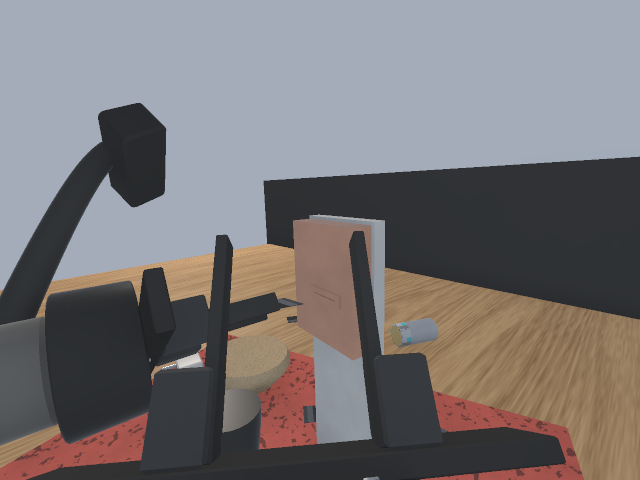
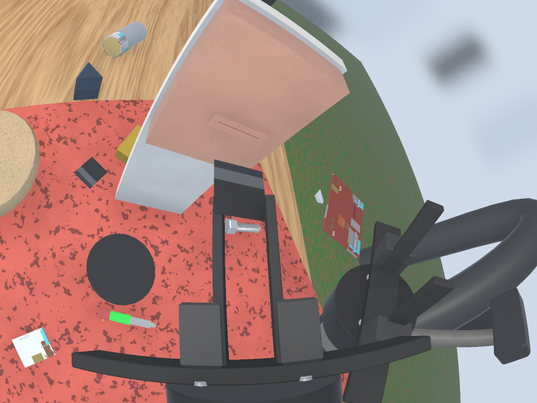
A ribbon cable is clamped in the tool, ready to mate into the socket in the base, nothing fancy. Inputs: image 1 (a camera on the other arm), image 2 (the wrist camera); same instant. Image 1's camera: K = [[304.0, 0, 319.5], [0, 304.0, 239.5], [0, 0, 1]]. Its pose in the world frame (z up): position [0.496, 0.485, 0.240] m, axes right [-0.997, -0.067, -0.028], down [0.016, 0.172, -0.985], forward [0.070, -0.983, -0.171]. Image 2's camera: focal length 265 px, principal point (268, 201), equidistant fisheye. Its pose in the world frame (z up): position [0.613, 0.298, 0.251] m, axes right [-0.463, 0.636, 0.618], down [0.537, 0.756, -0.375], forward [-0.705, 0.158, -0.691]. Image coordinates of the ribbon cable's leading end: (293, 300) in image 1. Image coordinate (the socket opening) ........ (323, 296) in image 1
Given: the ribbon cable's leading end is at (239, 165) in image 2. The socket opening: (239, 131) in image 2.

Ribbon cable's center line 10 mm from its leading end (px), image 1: (280, 303)
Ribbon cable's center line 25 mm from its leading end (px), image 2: (242, 215)
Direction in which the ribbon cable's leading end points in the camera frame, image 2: [-0.11, -0.86, 0.50]
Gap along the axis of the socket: 0.0231 m
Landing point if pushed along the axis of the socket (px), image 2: (238, 127)
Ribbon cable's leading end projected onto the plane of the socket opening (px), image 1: (321, 292)

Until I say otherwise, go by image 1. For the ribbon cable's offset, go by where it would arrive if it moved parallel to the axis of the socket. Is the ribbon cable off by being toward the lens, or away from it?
Away from the lens, 0.8 mm.

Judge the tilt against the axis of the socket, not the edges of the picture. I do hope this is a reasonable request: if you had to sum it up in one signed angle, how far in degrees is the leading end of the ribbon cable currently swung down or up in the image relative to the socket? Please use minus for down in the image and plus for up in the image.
-5°

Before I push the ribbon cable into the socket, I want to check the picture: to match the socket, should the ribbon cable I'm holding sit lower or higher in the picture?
lower

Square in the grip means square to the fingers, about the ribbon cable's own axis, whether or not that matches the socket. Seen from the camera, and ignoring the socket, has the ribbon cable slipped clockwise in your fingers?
Yes

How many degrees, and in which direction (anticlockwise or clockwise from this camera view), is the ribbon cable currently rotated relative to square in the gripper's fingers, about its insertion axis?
27°, clockwise

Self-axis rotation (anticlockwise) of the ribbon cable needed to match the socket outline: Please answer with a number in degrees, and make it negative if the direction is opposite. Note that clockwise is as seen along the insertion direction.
-7

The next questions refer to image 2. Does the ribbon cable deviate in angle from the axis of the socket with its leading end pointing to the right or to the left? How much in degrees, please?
Left, 2°
